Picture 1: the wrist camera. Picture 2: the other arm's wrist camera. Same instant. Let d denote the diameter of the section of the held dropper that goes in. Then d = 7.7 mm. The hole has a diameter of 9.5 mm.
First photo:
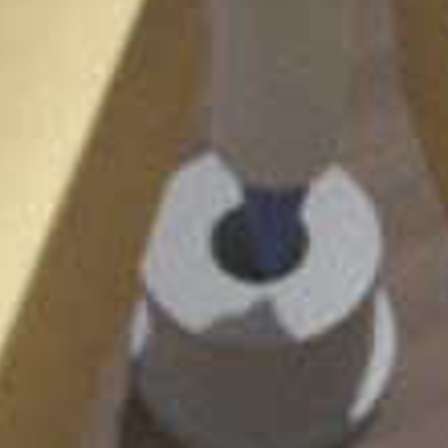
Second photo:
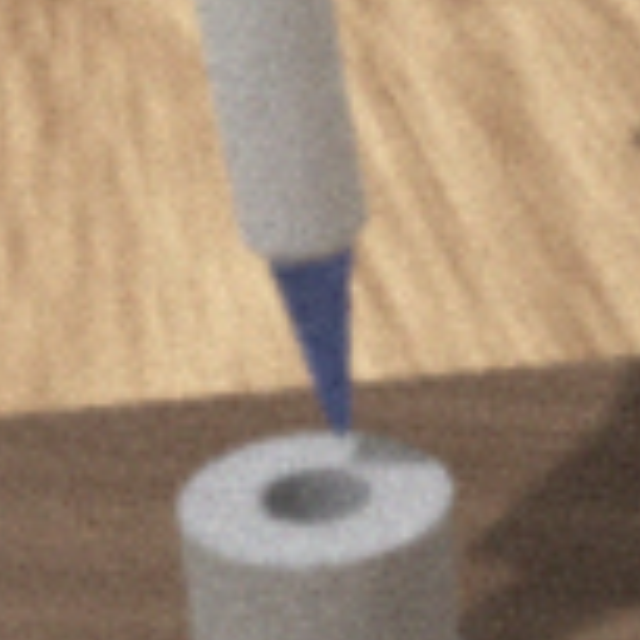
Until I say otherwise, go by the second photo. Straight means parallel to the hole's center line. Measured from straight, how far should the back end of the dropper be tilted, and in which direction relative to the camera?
3°, away from the camera

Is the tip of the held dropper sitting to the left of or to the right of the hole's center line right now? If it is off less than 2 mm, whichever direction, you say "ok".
Right

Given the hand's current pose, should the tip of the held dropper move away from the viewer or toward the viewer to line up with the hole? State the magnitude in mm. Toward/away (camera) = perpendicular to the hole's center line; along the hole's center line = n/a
Toward, 5 mm

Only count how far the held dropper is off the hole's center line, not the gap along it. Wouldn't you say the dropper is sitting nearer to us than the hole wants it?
No

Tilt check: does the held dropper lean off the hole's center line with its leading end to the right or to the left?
Right

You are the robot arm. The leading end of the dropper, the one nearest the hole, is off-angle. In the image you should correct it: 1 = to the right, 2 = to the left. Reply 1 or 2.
2

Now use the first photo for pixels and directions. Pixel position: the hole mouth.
(259, 241)

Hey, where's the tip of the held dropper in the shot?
(270, 273)

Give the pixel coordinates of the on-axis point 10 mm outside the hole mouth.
(256, 184)

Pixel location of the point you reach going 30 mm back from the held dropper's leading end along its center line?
(280, 52)

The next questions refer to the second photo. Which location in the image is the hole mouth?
(315, 496)

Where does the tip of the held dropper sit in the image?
(341, 431)

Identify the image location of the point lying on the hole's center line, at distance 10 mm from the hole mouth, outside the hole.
(306, 387)

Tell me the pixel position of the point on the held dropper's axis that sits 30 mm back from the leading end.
(281, 100)

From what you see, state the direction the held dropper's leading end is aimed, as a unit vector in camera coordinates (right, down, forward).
[0.12, 0.87, 0.47]

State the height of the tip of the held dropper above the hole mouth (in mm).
3 mm

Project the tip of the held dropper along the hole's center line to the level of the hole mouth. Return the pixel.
(343, 465)

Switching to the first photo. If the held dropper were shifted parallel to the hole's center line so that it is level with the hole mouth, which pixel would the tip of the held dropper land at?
(271, 291)

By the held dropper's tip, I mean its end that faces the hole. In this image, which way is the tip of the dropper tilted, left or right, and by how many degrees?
Left, 3 degrees

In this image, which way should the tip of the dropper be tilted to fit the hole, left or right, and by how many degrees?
Right, 3 degrees

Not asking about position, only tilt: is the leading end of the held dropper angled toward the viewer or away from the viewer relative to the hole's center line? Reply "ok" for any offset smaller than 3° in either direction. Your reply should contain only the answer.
Toward

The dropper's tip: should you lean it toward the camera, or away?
away
